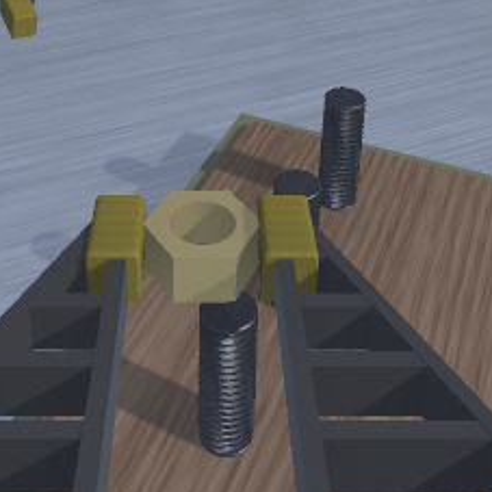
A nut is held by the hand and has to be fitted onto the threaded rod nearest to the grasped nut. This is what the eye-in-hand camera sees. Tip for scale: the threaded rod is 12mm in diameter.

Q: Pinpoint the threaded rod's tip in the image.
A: (228, 307)

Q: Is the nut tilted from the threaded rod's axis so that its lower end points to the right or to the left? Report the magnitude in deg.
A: 1.2 degrees left

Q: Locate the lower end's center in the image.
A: (201, 265)

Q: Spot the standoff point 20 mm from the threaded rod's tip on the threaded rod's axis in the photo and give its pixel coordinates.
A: (230, 227)

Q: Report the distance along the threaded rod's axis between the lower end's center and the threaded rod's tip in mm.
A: 11 mm

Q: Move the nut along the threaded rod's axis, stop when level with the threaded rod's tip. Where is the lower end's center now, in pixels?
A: (201, 310)

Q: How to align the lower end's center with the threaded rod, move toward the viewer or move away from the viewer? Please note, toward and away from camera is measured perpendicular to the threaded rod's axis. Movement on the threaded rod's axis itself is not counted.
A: away

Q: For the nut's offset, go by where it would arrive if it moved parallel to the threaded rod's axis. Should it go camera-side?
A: No.

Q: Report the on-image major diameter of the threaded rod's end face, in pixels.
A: 58

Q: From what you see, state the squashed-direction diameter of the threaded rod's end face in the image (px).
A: 45
